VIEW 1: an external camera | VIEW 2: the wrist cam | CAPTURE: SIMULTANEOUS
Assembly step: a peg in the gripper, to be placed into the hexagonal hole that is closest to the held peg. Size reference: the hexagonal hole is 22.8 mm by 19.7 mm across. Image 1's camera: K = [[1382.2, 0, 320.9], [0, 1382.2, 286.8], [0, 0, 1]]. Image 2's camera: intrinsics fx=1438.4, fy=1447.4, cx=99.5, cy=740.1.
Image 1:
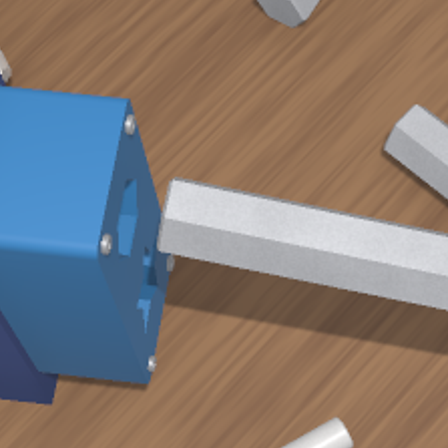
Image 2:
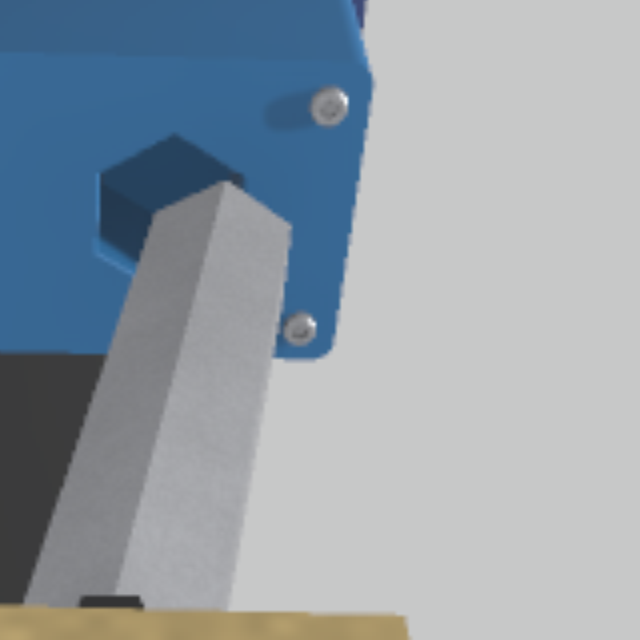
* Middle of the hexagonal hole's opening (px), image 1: [127, 219]
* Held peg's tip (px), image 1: [164, 212]
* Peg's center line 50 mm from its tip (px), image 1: [358, 253]
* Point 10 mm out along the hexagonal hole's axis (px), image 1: [166, 223]
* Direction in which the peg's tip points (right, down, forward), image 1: [-0.98, -0.20, -0.07]
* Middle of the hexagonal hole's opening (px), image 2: [169, 217]
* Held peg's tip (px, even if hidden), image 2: [220, 253]
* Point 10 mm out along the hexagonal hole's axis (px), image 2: [170, 252]
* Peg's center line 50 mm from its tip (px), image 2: [168, 459]
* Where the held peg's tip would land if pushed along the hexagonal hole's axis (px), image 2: [218, 216]
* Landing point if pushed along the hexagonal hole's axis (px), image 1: [123, 208]
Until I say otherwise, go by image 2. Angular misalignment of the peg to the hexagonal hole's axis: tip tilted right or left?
Right
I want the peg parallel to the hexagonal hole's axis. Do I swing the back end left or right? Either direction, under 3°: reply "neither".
Right
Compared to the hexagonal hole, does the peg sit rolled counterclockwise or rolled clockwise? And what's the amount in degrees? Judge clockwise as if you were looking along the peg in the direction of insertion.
0°
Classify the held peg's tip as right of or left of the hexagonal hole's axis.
Right
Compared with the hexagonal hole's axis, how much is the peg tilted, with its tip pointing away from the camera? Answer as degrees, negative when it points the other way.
3
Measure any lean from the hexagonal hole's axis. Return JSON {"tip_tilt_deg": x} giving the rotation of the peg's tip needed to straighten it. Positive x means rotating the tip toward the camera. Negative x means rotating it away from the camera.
{"tip_tilt_deg": 3}
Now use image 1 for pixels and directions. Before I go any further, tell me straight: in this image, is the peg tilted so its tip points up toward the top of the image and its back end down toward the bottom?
Yes
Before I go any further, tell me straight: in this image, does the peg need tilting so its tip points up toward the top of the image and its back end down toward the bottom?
No
